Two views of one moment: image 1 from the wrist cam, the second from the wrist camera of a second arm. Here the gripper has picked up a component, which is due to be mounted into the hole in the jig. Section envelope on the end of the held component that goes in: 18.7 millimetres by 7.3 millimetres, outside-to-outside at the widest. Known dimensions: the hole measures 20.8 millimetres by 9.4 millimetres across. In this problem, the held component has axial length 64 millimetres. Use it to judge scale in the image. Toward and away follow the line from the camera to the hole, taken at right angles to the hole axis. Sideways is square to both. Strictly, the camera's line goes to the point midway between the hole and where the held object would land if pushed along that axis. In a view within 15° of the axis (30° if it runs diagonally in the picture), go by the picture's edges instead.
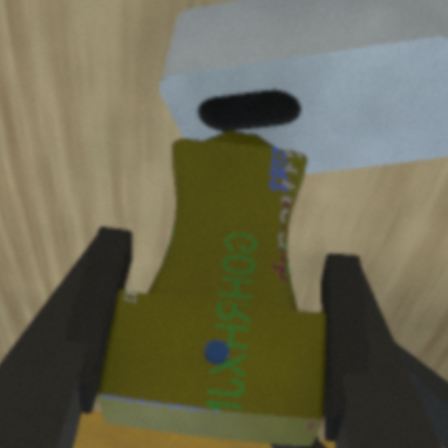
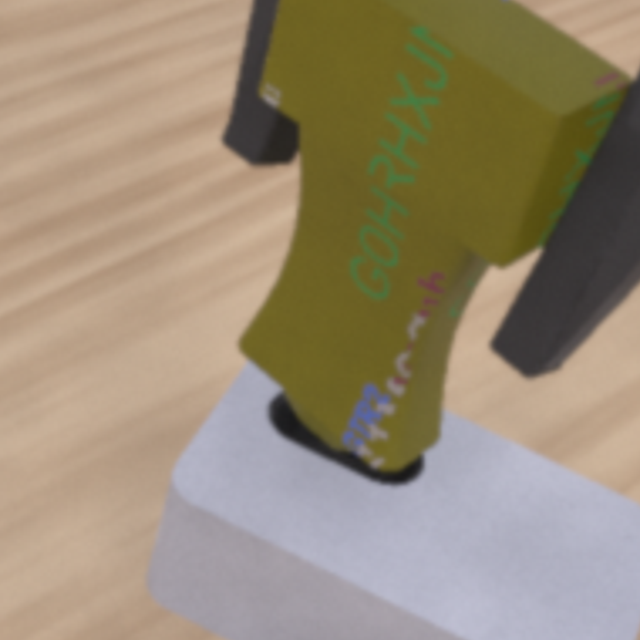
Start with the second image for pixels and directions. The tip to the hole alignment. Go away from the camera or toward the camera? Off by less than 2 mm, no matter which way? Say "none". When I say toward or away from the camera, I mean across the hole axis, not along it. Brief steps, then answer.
The second image: tip at (324, 429), hole at (346, 435)
The first image: tip at (241, 136), hole at (248, 111)
Let g be the gap along the axis, d the offset away from the second image's camera, and s the offset to the right in the second image
s ≈ -3.1 mm
In the second image it looks -0.2 mm out along the axis: 0.73 g + 0.68 d + 0.01 s = -0.2
In the first image it looks 5.7 mm out along the axis: 0.74 g - 0.58 d - 0.33 s = 5.7
Solving: g = 3.3 mm, d = -3.8 mm
Final answer: away
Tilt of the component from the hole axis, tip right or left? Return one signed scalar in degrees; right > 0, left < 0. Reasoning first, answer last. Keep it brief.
Tip at (324, 429)
50 mm back along its center line: (428, 116)
If it were straight, that would be at (422, 113)
The difference has a component of 5.9 px right
At about 9.07 px/mm, that's 5.9 / 9.07 = 0.7 mm
Its back end leans asin(0.7 / 50) = 1° that way, so its tip points left
Final answer: -1
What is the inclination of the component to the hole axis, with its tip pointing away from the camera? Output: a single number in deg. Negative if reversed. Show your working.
Tip at (324, 429)
50 mm back along its center line: (428, 116)
If it were straight, that would be at (422, 113)
The difference has a component of 0.7 px toward the camera
At about 4.59 px/mm, that's 0.7 / 4.59 = 0.2 mm
Its back end leans asin(0.2 / 50) = 0° that way
Final answer: 0
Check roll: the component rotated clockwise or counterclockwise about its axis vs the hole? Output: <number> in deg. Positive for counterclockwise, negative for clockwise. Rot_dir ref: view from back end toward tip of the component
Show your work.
Across its tip, its midline runs from (302, 410) to (346, 448)
Matched to the hole, that would run from (297, 416) to (351, 442)
So it's rolled about 21° clockwise
Final answer: -21
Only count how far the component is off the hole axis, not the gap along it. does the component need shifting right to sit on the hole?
yes
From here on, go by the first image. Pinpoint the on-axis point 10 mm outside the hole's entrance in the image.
(244, 147)
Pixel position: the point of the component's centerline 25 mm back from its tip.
(230, 233)
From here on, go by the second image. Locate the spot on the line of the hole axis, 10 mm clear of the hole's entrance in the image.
(364, 382)
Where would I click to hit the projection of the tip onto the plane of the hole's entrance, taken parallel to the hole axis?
(318, 446)
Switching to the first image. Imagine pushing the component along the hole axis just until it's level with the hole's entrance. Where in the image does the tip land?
(243, 125)
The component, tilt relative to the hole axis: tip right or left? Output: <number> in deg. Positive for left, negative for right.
+1
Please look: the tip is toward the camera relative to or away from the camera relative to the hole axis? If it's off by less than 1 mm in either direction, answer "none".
away
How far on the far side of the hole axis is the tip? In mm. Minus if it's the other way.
+4.8
